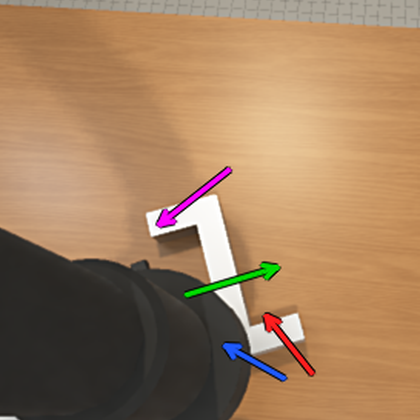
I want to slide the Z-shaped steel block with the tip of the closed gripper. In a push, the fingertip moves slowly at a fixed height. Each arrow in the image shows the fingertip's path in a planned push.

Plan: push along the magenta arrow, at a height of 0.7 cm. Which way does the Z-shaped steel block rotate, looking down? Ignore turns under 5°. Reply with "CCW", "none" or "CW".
CCW
